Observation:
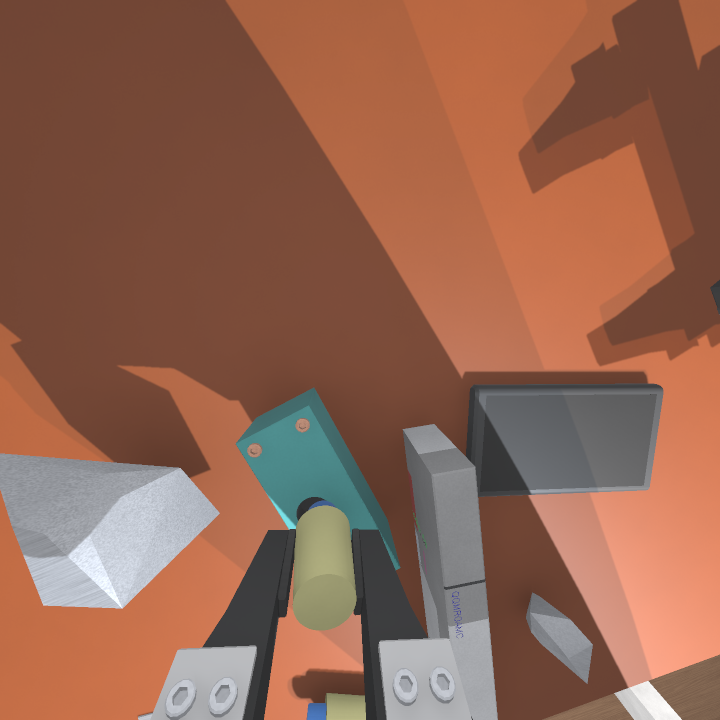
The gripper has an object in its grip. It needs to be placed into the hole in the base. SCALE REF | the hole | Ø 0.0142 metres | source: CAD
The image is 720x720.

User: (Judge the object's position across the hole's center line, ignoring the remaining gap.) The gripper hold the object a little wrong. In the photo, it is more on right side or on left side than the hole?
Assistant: Right side
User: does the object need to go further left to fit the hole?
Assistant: yes
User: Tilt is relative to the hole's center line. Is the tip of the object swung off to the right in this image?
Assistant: No.
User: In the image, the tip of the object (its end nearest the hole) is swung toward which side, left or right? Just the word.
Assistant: left
